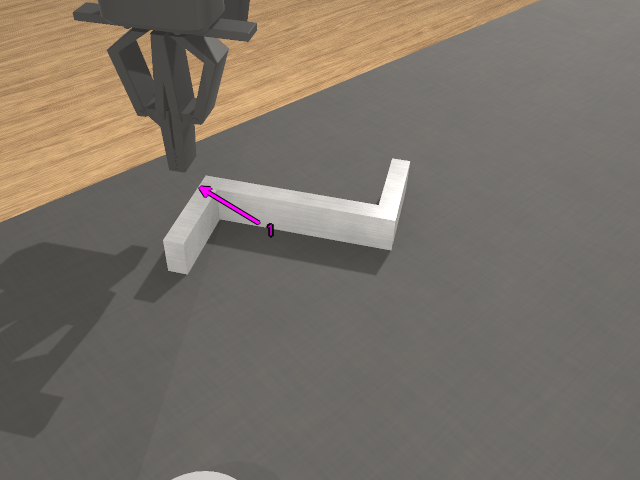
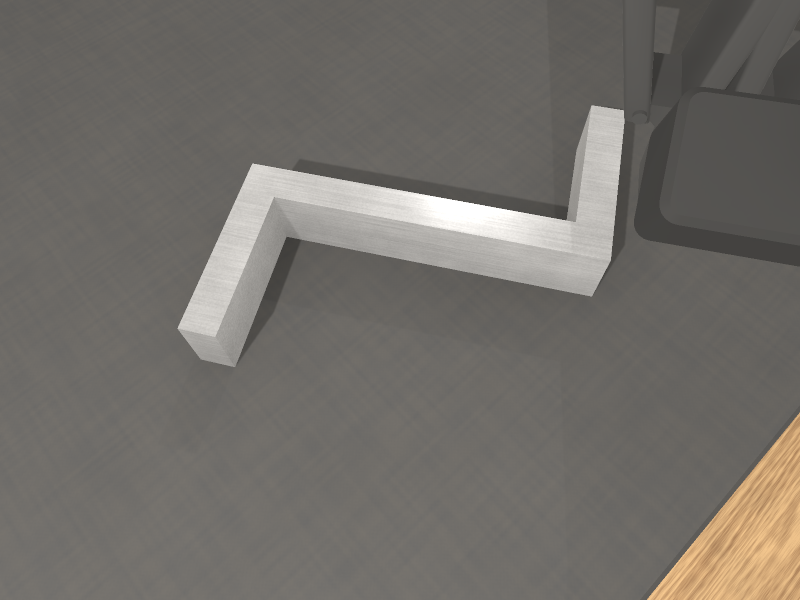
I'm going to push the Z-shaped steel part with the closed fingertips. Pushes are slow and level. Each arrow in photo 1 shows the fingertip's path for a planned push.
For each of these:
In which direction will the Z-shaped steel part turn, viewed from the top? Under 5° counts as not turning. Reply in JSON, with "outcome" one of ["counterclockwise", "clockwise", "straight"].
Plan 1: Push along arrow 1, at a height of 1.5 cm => {"outcome": "clockwise"}
